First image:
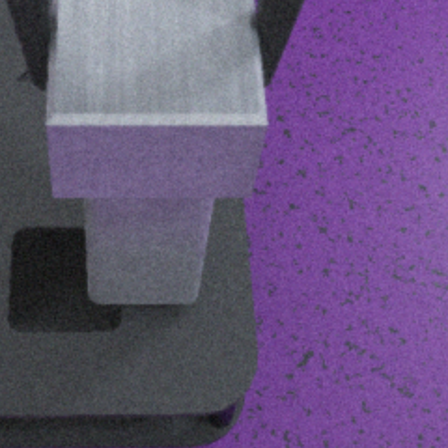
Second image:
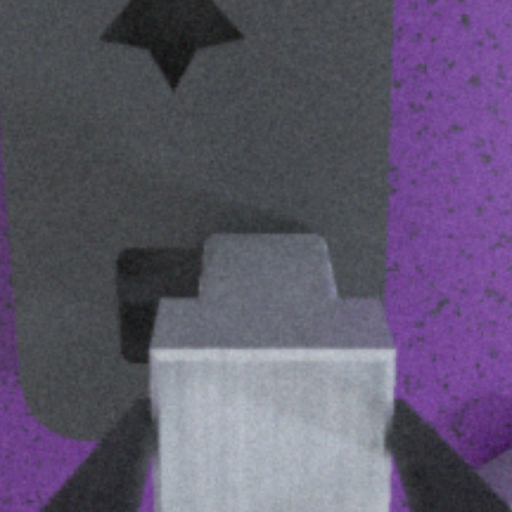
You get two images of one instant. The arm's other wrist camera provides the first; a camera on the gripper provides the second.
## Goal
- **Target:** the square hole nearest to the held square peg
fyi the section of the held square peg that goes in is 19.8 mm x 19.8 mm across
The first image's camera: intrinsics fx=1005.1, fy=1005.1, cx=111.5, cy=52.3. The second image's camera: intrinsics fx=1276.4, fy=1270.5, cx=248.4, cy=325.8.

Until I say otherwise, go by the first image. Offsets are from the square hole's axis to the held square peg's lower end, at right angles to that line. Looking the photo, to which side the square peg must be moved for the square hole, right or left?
Left

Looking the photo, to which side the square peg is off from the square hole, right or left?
Right

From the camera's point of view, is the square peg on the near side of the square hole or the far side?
The far side.

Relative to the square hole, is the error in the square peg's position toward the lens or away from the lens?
Away from the lens

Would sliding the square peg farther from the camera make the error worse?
Yes
